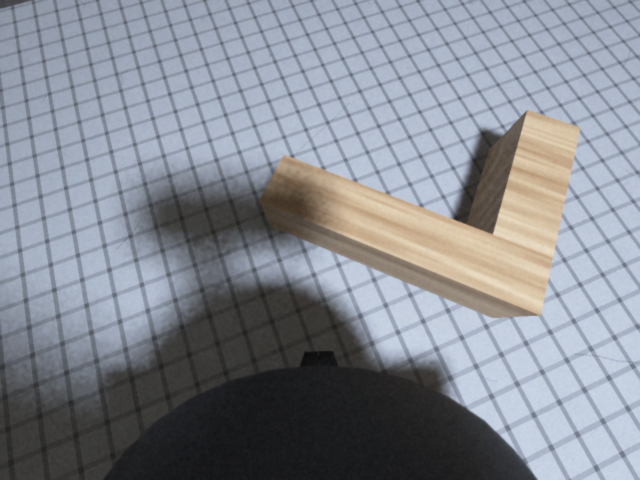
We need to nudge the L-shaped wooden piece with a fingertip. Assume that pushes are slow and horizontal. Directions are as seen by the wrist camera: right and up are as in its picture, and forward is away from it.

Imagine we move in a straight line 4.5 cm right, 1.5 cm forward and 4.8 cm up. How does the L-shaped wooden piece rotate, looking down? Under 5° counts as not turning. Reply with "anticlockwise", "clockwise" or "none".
none

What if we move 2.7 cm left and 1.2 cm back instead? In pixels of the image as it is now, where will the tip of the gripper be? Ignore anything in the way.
(247, 376)
